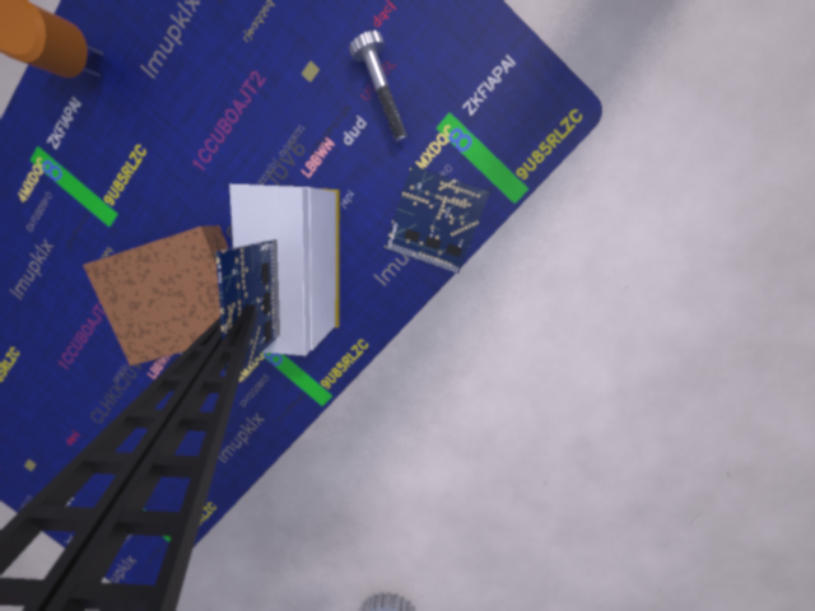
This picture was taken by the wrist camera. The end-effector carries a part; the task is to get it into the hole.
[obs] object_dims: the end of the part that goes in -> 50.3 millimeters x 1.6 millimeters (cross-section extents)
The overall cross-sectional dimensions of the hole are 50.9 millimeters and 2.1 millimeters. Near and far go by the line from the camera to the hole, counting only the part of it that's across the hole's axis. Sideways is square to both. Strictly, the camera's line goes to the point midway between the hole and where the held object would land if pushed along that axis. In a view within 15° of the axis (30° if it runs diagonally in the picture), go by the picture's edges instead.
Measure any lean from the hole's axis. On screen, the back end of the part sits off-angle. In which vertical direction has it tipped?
Down

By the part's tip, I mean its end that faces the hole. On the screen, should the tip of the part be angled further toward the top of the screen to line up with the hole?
No

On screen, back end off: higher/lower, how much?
Lower, 2°

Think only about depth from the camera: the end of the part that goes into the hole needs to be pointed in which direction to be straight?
Toward the camera

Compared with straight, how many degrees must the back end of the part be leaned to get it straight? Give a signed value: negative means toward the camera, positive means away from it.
+4°

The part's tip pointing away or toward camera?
away
